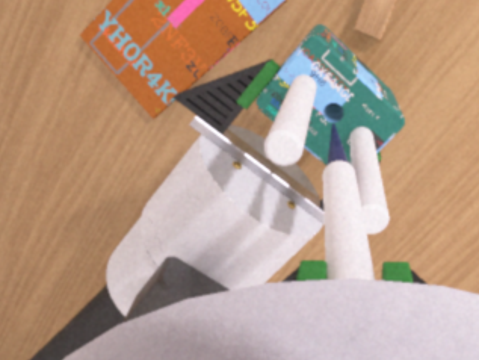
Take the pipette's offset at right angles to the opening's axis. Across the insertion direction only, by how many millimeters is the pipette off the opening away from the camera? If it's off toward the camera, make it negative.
+2.3 mm
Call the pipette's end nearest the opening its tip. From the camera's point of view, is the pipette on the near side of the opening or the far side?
The far side.
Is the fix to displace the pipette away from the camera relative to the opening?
No
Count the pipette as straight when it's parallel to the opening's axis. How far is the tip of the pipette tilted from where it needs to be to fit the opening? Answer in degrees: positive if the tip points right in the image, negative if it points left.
-3°
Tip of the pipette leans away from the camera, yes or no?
No
